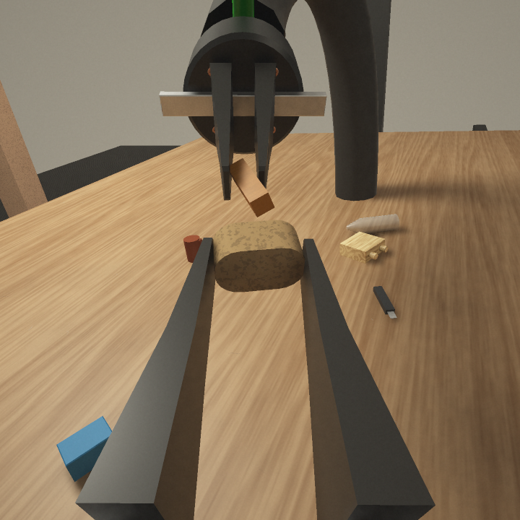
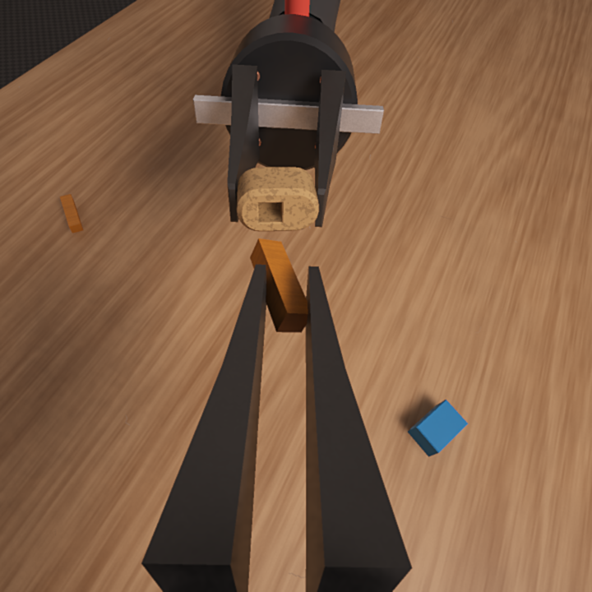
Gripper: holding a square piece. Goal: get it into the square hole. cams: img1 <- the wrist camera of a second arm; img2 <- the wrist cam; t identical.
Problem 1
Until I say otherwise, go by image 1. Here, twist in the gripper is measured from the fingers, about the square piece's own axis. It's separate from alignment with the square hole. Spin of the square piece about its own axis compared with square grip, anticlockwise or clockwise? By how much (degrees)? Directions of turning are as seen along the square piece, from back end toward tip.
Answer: Clockwise, 22.4°
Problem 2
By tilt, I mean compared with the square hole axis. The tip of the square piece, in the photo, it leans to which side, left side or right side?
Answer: right
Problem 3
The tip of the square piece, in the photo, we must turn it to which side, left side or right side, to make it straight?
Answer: left
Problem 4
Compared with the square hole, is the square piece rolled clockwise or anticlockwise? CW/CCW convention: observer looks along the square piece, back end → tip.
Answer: Clockwise
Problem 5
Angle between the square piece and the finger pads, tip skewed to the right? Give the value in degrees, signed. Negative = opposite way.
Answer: +18.2
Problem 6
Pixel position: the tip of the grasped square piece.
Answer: [262, 205]
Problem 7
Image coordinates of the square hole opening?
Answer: [263, 238]
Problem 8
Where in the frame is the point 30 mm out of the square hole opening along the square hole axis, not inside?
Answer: [253, 191]
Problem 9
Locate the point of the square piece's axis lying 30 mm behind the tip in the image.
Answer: [239, 171]
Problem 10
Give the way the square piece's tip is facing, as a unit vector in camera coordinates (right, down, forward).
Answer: [0.34, 0.61, -0.71]
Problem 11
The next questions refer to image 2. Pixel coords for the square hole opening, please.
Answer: [270, 213]
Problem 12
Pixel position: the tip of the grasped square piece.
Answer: [265, 249]
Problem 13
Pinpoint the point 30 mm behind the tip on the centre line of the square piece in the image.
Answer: [293, 319]
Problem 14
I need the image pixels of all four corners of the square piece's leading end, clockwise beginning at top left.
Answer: [258, 238], [281, 241], [272, 260], [249, 257]
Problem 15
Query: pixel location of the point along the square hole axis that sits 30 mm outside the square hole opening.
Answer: [275, 270]
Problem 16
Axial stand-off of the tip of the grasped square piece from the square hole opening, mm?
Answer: 20 mm
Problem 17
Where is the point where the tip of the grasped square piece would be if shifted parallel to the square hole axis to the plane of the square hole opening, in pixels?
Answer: [263, 213]
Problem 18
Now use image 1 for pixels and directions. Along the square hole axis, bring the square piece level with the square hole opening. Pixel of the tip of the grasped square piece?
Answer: [270, 237]
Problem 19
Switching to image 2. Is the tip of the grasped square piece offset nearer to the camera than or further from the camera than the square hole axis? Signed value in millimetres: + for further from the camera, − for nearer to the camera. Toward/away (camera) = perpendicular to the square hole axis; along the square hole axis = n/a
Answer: 0
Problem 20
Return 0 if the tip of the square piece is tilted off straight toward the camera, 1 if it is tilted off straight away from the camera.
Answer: 0
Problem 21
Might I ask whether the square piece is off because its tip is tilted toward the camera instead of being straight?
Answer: Yes
